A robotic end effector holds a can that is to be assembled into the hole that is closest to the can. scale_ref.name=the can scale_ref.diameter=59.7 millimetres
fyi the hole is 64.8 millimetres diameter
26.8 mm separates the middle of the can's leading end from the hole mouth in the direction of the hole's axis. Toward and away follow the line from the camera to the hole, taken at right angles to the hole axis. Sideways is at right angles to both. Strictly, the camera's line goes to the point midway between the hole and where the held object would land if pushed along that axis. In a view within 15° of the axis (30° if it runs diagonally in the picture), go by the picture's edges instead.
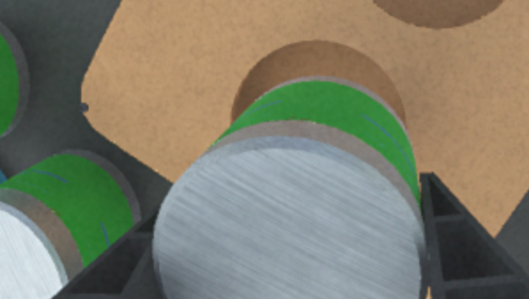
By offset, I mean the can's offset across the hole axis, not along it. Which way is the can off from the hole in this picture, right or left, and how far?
Right, 6.8 mm
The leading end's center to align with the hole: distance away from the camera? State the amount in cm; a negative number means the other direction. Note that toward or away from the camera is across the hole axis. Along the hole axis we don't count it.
-0.33
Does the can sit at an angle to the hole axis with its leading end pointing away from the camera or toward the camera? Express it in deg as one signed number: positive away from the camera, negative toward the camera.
-1
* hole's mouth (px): (317, 129)
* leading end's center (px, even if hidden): (322, 166)
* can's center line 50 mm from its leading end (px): (301, 227)
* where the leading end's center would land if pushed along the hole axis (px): (330, 145)
